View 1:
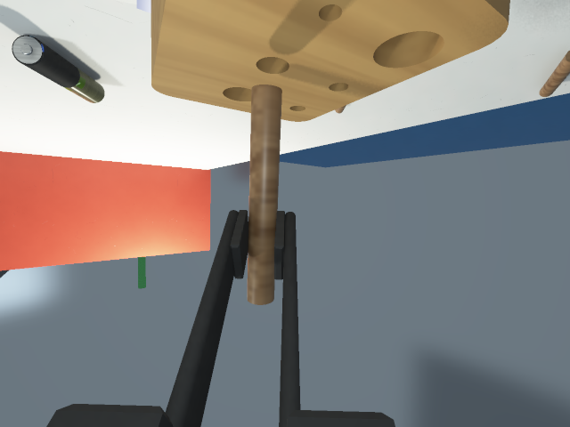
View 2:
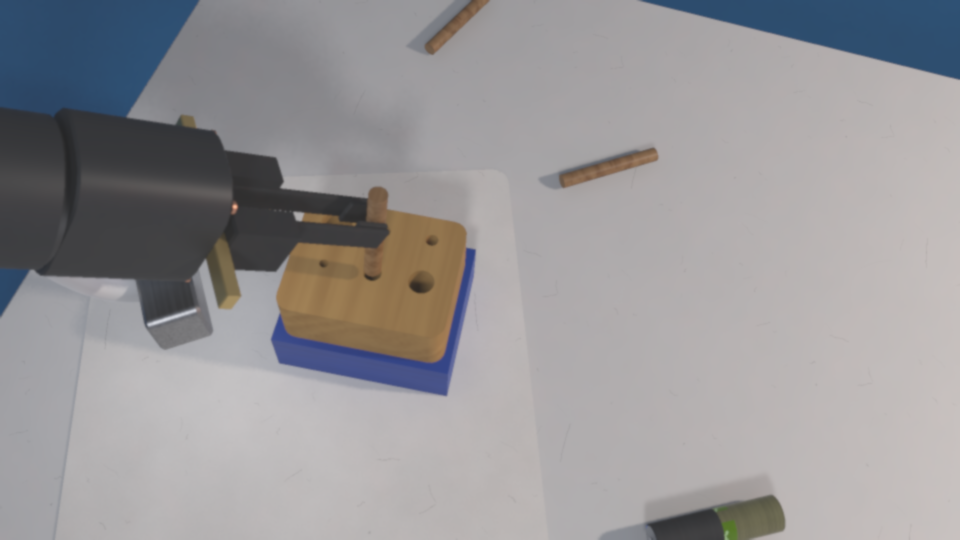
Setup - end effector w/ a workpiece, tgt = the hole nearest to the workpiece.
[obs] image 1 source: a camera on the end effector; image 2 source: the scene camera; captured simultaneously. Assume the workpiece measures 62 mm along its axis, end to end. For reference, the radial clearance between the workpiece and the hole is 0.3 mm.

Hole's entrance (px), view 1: (272, 65)
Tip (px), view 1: (266, 89)
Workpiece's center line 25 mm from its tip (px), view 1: (264, 179)
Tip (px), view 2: (372, 268)
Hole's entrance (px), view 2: (372, 272)
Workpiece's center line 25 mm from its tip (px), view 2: (374, 241)
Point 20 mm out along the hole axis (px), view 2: (370, 251)
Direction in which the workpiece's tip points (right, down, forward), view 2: [-0.14, 0.50, 0.85]
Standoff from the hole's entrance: 6.6 mm
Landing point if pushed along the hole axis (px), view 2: (373, 275)
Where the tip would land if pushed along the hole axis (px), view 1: (267, 65)
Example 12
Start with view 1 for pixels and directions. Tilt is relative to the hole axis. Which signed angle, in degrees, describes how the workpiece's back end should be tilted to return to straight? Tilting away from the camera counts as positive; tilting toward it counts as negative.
-5°
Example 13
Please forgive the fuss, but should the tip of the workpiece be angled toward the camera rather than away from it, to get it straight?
No
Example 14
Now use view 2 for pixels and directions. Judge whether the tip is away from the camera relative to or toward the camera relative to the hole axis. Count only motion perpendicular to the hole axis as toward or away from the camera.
Toward
